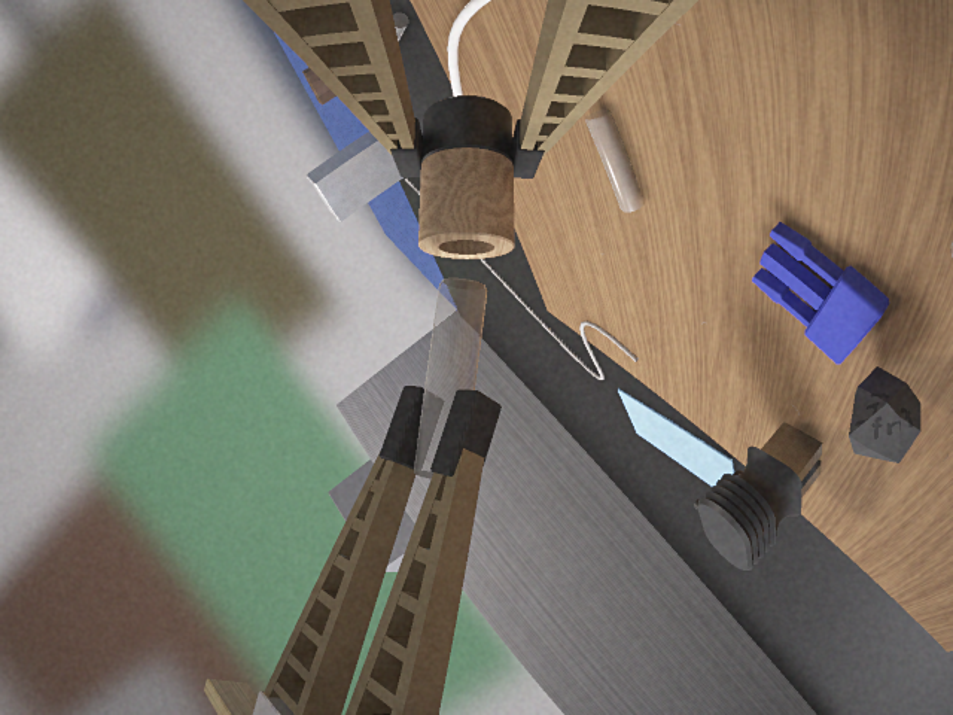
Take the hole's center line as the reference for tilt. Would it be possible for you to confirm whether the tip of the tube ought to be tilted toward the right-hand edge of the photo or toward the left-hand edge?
It ought to be tilted toward the left-hand edge.
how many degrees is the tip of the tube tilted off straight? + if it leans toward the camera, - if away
-3.3°
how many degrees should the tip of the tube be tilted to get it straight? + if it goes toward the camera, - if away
+3.3°
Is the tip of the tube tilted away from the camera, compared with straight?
Yes
